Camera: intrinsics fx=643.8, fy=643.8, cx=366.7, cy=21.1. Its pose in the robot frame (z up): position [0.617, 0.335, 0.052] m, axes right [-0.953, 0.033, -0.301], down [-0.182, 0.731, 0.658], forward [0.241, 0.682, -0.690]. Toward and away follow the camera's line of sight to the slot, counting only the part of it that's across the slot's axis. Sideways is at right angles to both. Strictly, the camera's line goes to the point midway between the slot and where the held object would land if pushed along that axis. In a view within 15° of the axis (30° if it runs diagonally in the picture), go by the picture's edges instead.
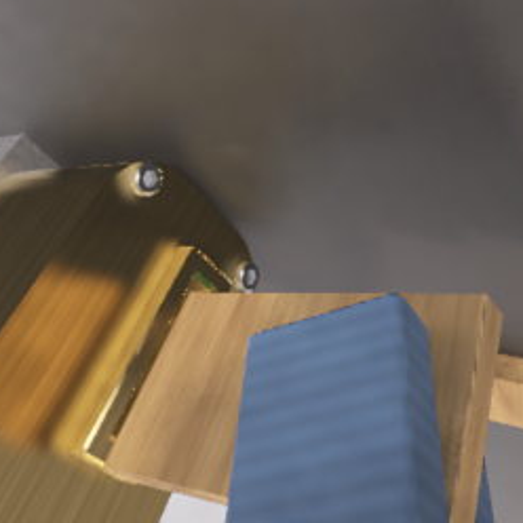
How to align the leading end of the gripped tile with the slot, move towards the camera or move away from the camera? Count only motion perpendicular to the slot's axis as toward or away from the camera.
away
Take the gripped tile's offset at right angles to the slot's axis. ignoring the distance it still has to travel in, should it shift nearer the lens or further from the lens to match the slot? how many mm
further from the lens, 4.9 mm
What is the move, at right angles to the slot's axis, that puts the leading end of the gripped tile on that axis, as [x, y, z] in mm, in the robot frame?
[-1.7, 3.3, -4.4]
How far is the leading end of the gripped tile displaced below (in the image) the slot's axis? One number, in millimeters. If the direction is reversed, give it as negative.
3.0
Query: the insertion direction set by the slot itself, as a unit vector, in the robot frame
[0.89, 0.45, 0.00]
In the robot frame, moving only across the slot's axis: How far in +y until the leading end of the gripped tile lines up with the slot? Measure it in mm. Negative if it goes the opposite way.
3.3
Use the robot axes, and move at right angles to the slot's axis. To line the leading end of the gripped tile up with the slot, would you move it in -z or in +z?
-z
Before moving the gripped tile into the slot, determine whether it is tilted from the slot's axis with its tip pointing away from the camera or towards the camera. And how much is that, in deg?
away, 3°
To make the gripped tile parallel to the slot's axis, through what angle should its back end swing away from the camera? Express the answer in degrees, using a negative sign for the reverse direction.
3
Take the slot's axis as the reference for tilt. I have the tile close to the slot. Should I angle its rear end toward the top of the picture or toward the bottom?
Bottom
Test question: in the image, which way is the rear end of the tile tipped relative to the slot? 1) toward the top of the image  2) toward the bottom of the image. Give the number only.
1
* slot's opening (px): (168, 356)
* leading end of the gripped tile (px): (160, 379)
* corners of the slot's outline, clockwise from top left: (196, 276), (213, 291), (136, 449), (114, 435)
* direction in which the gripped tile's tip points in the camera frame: [-0.81, 0.22, 0.54]
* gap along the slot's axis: 4.8 mm
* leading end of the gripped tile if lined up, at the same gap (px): (190, 360)
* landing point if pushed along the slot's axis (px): (138, 374)
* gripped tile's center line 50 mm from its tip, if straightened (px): (483, 439)
